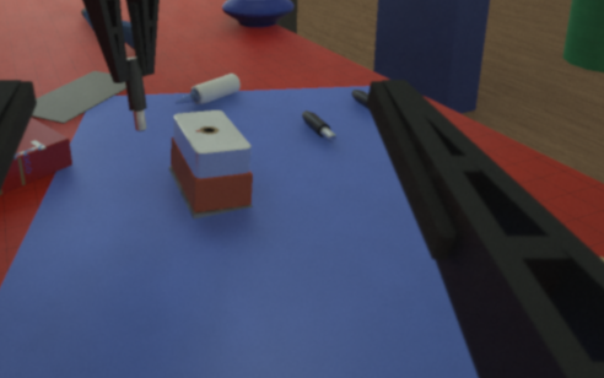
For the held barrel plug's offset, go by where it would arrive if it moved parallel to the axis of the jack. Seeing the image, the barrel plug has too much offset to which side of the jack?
The left
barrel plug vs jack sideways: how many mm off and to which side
33 mm, left
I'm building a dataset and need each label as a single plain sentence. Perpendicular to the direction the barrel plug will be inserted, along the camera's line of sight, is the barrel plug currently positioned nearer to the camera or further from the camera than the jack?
It is positioned nearer to the camera.
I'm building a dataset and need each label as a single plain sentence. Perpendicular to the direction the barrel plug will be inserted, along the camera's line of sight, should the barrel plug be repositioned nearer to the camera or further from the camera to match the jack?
It should be repositioned further from the camera.
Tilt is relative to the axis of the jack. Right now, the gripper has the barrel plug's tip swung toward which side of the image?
Right
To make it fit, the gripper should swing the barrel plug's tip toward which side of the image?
Left
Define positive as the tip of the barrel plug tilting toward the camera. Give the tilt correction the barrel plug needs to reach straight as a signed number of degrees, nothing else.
-8
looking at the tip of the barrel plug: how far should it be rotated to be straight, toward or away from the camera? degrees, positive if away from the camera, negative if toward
+8°
